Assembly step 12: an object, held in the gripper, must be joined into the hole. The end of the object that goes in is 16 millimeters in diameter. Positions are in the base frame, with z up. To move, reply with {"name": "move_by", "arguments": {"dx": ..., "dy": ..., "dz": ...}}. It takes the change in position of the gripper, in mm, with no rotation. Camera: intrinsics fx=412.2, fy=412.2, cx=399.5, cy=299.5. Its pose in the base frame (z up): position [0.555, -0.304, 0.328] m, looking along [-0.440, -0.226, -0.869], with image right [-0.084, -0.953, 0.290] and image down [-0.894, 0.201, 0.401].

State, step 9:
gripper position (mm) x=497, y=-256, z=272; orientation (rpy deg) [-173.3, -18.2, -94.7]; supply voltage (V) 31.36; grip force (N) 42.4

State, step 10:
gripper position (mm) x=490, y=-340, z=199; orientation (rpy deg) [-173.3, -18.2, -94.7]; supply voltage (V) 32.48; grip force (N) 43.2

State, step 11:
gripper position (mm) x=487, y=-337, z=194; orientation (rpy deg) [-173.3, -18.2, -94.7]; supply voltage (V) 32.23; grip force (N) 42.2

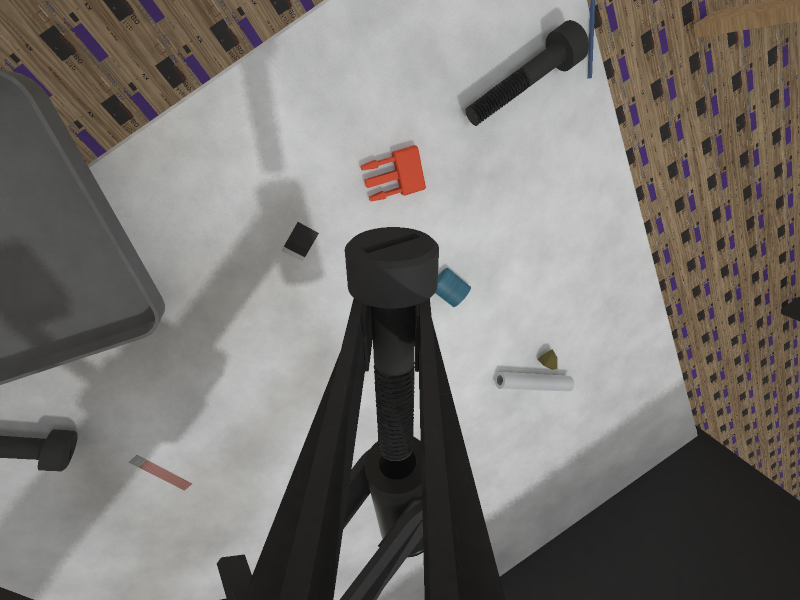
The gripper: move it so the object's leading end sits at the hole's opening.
{"name": "move_by", "arguments": {"dx": -11, "dy": 0, "dz": -2}}
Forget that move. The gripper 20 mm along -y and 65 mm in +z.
{"name": "move_by", "arguments": {"dx": 0, "dy": -20, "dz": 65}}
